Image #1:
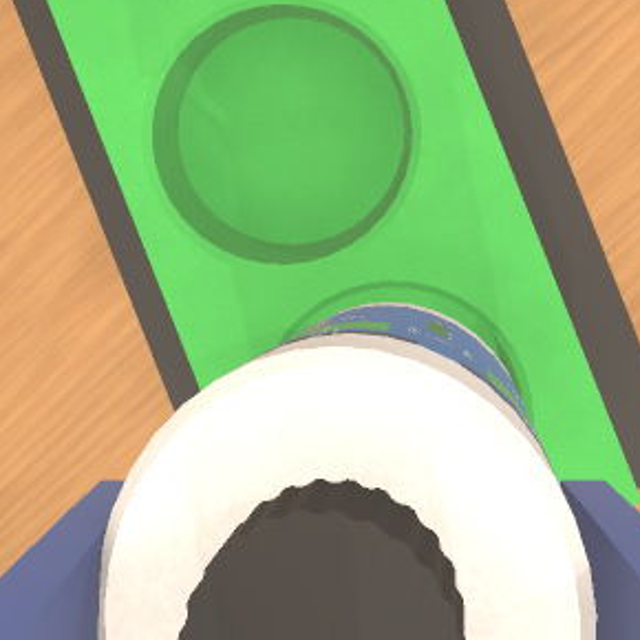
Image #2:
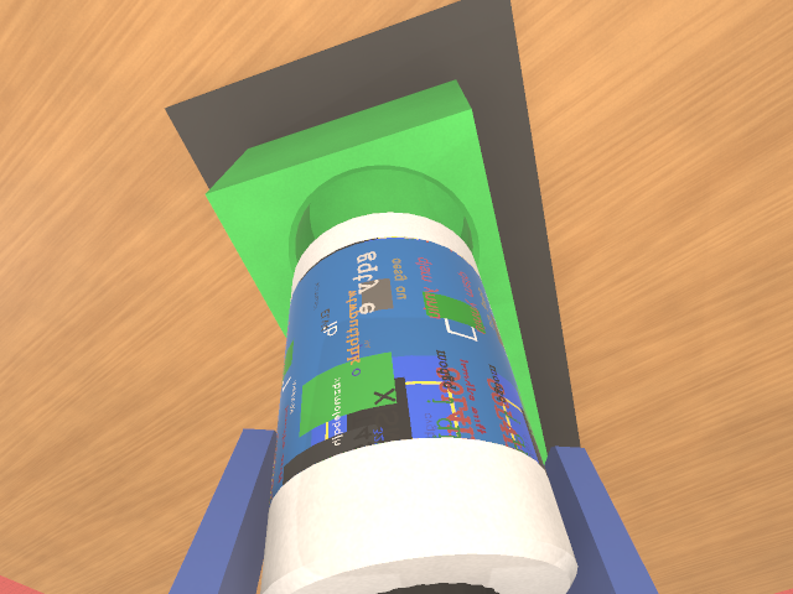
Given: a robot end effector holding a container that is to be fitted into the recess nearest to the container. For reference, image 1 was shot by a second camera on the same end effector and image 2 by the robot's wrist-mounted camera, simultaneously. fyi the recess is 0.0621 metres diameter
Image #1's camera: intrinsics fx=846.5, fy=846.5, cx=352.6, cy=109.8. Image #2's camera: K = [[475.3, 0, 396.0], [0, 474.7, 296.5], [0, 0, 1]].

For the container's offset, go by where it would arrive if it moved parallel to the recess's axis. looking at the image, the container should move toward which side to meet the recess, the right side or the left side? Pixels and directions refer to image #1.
the right side
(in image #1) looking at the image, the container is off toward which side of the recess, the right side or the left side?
the left side
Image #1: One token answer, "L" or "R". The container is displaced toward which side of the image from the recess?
L
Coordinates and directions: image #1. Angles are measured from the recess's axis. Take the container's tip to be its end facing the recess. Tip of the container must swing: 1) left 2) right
1
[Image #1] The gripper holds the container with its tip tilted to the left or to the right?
The tip is tilted to the right.
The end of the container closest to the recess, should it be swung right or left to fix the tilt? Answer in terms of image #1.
It should be swung left.
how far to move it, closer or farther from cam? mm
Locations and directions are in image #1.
farther, 1.7 mm
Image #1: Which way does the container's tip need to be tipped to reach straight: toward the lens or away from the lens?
Toward the lens, by 10°.
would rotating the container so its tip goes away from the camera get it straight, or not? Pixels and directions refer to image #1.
no
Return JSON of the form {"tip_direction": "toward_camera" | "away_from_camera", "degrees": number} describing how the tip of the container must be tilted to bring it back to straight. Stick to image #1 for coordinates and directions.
{"tip_direction": "toward_camera", "degrees": 10}
